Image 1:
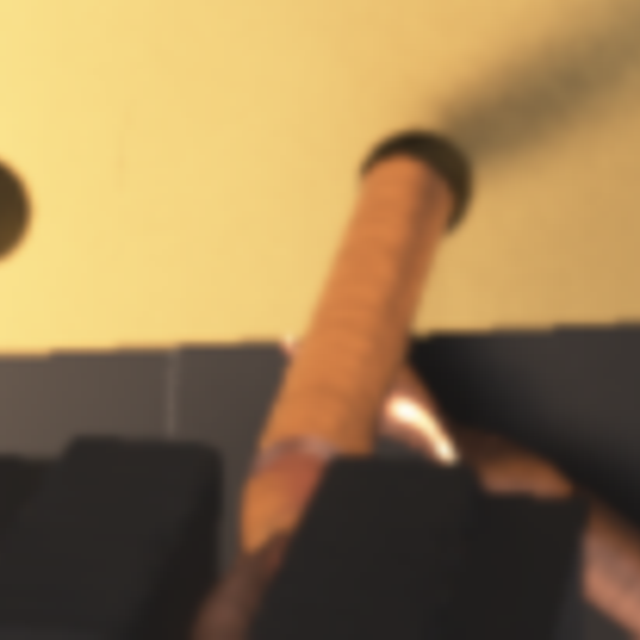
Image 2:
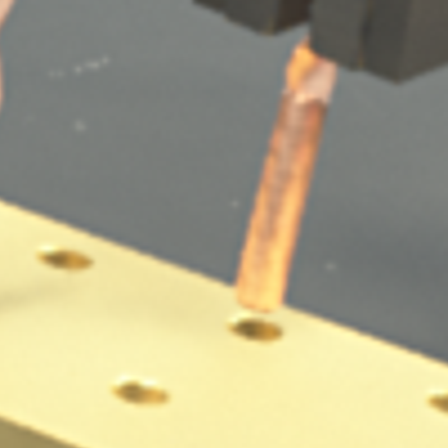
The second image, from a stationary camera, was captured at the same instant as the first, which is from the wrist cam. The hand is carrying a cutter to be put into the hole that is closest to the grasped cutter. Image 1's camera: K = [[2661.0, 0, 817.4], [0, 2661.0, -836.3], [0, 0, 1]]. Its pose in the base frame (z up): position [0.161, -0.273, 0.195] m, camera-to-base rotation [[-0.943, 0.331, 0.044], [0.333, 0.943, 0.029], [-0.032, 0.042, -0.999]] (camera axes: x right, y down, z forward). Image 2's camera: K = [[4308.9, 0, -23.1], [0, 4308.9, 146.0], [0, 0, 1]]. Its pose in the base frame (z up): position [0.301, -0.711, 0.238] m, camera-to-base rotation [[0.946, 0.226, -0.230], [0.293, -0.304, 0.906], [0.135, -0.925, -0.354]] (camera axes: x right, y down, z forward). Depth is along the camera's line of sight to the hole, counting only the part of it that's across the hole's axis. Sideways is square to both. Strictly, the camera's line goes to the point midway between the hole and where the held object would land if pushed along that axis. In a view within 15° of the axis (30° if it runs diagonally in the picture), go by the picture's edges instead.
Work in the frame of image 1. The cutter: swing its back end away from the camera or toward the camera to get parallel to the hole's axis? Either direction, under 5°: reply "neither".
toward
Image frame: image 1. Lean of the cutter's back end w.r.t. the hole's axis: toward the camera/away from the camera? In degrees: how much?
6° away
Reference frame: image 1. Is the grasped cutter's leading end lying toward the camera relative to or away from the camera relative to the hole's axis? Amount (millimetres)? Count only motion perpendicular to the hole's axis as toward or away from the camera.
0.8 mm toward
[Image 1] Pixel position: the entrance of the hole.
(415, 187)
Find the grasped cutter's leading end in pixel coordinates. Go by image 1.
(406, 197)
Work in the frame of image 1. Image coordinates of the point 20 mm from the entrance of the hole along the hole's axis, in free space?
(351, 338)
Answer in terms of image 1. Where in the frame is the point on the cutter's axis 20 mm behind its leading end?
(336, 393)
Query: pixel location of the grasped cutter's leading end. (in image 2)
(255, 305)
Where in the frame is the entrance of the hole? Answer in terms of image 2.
(255, 329)
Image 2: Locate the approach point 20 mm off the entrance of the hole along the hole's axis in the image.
(280, 183)
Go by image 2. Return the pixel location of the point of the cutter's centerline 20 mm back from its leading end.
(291, 156)
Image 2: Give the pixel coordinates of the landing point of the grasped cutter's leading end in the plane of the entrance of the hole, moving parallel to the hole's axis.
(251, 330)
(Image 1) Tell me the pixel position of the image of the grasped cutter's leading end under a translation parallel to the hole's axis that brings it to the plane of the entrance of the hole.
(416, 173)
